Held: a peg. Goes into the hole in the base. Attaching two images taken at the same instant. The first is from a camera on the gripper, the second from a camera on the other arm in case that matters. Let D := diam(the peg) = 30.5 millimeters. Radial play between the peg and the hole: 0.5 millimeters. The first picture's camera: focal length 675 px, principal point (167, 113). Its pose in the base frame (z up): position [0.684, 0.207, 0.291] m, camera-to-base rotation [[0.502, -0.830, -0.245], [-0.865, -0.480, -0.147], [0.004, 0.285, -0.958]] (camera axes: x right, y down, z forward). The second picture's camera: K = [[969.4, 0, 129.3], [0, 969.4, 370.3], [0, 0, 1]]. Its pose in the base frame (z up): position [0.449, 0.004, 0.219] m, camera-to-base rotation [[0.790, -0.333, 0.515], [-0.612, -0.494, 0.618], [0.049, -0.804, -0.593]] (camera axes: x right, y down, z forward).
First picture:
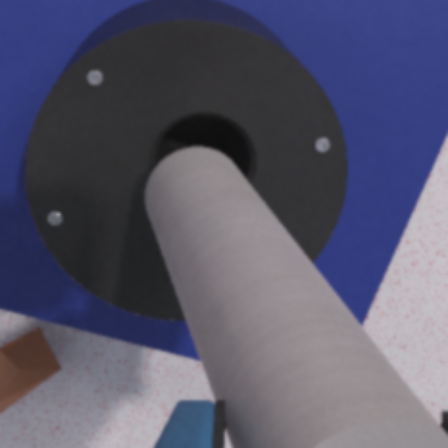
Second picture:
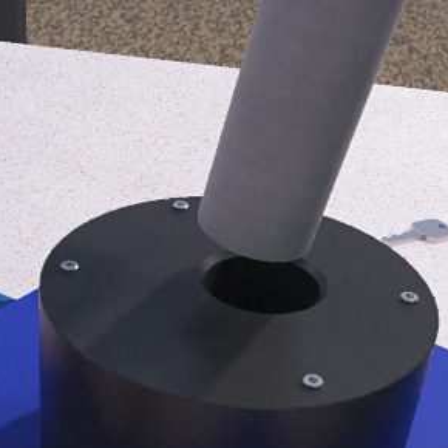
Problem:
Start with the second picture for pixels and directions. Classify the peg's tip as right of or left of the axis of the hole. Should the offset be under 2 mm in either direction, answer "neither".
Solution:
left
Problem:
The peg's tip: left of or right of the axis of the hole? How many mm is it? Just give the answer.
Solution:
left, 4.2 mm
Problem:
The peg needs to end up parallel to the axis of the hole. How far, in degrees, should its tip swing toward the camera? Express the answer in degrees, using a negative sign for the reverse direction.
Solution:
1
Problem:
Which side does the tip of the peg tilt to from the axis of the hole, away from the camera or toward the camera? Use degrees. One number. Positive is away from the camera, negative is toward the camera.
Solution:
1
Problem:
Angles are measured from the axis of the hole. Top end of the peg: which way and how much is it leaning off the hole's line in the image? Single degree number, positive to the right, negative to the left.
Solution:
10°
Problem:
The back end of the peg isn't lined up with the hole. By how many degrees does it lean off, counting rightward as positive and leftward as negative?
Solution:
+10°
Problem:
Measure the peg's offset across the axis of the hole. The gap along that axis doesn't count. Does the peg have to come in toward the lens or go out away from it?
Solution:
out
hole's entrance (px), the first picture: (203, 163)
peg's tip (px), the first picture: (194, 194)
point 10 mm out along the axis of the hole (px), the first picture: (204, 175)
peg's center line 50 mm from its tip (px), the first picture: (239, 275)
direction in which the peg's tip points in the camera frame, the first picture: [-0.17, -0.27, 0.95]
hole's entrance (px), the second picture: (263, 278)
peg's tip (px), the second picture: (254, 228)
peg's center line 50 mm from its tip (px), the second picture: (317, 42)
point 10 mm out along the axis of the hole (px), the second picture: (267, 246)
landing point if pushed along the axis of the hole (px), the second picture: (246, 282)
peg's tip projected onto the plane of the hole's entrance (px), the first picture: (192, 174)
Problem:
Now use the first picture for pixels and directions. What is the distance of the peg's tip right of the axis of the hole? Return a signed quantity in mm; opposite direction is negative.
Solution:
-4.0
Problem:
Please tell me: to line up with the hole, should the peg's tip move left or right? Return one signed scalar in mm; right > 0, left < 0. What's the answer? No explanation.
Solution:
4.0
